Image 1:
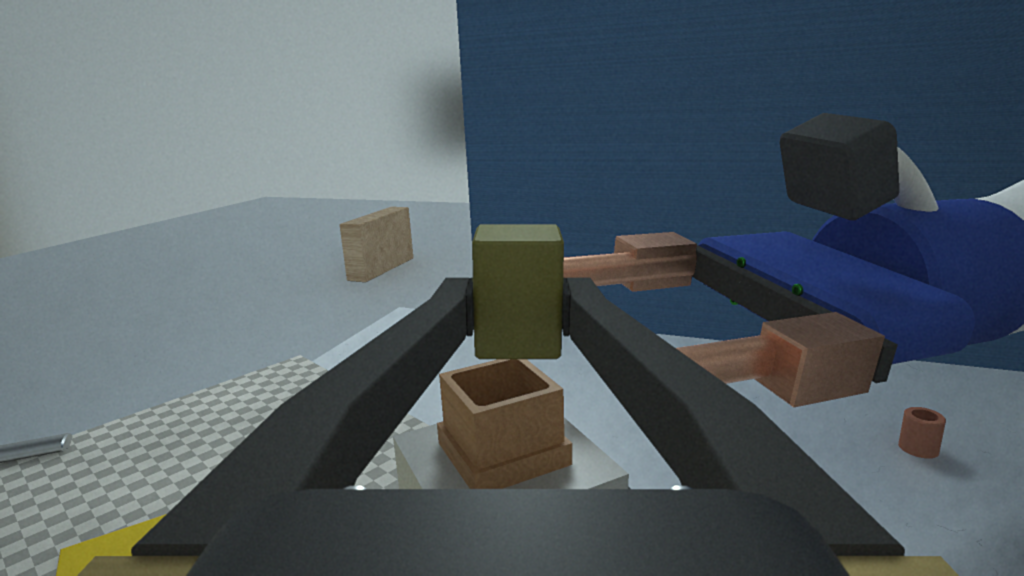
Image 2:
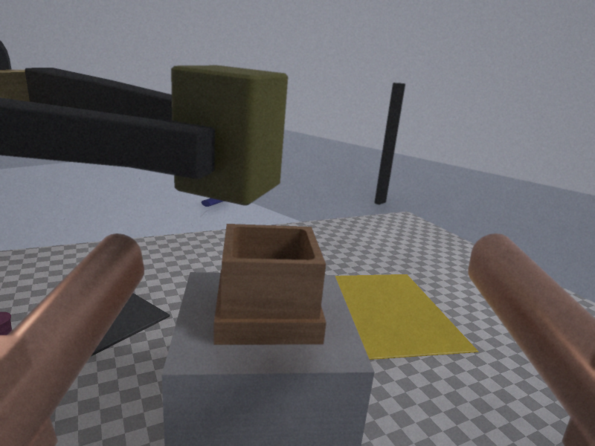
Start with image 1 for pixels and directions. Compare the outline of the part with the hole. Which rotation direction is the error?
Clockwise
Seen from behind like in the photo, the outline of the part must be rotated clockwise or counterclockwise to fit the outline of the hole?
counterclockwise
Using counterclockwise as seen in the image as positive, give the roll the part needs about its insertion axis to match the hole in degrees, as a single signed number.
26
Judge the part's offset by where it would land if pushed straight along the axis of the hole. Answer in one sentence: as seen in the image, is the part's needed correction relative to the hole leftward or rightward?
Its needed correction is leftward.
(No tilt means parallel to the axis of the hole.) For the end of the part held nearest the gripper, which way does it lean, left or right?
right
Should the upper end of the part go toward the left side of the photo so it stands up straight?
Yes
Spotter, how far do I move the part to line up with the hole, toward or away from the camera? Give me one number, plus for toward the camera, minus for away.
-13.6 mm
